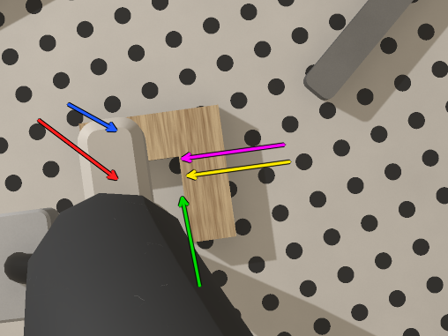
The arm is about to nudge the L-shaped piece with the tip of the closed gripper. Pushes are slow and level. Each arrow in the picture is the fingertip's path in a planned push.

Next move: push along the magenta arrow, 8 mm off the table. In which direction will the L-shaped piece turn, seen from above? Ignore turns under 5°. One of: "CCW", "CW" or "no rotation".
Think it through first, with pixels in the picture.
The push goes from [283, 144] to [182, 158].
In the picture, it goes mostly left.
The center of mass is at [173, 159].
The push's line passes through the center of mass.
Pushing left, through the center of mass, slides it with almost no turn.
Answer: no rotation
